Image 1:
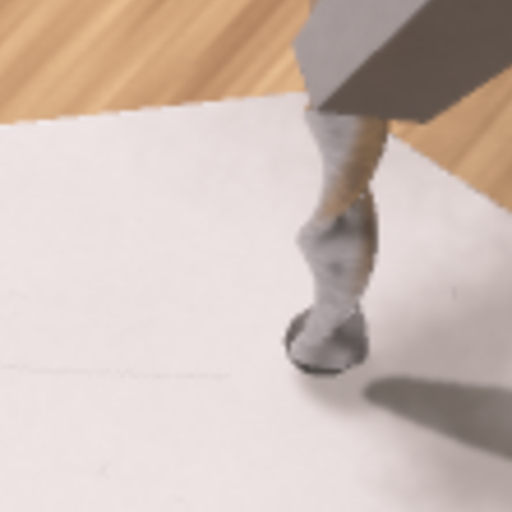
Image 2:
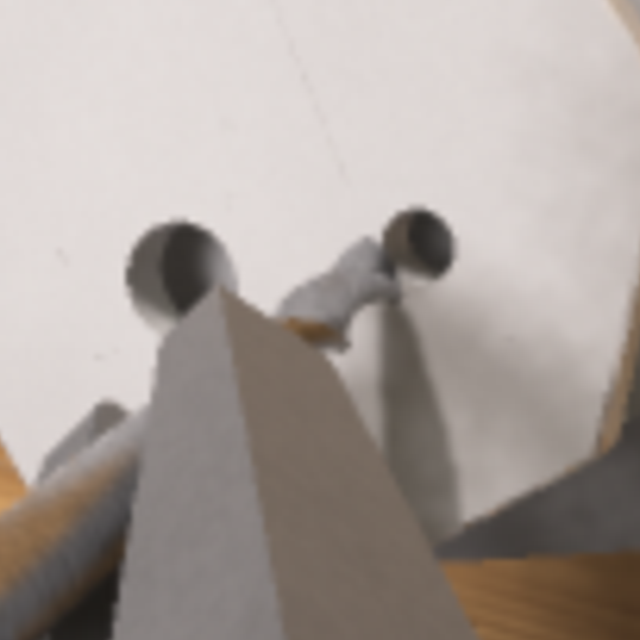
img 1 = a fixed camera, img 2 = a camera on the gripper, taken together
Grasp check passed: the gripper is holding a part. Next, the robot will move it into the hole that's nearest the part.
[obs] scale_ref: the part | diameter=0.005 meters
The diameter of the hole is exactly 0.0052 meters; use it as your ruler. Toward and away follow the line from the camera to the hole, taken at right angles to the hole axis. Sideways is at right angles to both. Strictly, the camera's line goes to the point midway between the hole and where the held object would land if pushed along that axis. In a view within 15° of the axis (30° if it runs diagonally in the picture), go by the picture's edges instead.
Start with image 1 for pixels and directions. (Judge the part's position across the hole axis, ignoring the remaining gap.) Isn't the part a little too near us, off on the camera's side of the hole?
Yes
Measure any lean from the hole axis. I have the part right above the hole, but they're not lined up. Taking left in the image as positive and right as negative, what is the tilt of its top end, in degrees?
-6°
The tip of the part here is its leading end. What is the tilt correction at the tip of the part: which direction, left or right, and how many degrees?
Right, 6°
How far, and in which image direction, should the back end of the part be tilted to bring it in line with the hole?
6° to the left
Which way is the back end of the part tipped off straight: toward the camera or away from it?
The back end is tipped away from the camera.
